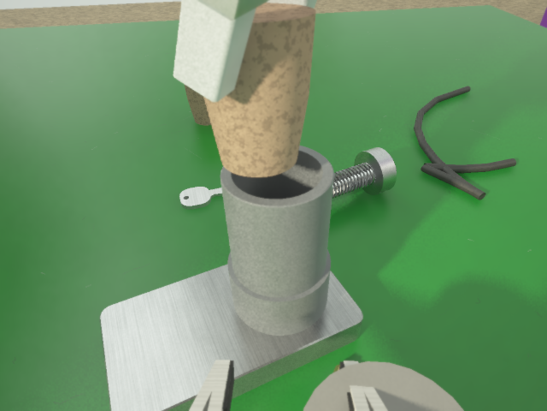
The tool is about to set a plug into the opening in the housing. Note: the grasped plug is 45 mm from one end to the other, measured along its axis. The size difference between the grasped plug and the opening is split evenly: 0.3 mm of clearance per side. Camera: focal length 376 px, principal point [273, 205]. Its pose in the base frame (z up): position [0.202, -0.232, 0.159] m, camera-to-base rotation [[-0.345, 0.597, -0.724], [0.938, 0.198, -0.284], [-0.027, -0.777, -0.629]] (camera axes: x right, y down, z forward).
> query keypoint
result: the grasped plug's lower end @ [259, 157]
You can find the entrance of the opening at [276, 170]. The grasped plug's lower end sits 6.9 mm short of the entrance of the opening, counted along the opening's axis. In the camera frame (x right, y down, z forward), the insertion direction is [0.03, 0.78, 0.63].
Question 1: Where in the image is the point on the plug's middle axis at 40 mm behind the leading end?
[253, 30]
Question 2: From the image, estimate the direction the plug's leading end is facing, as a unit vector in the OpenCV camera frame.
[0.02, 0.82, 0.58]
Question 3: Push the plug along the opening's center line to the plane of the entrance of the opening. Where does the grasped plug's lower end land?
[260, 174]
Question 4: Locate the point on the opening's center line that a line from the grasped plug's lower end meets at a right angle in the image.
[276, 154]
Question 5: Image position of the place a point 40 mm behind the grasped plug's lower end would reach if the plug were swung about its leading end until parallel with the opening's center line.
[251, 32]
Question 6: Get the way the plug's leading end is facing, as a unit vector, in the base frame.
[0.06, 0.01, -1.00]
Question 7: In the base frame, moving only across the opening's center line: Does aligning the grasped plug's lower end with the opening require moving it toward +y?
Yes
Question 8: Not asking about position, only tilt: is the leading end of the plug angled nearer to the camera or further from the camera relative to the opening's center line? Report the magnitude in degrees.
Nearer, 4°
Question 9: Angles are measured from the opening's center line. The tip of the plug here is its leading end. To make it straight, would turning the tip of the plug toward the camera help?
No
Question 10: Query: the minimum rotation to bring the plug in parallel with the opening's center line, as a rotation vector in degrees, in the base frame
[-1, 4, 0]
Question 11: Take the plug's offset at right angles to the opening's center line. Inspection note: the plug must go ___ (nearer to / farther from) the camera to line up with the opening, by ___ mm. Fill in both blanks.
Farther from, 2.0 mm
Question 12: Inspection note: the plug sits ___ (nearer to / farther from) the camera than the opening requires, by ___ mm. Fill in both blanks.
Nearer to, 2.0 mm
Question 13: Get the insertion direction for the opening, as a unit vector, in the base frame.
[0.00, 0.00, -1.00]
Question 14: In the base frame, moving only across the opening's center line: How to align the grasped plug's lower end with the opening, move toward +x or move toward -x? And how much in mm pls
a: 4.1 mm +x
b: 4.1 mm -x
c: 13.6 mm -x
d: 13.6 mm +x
b
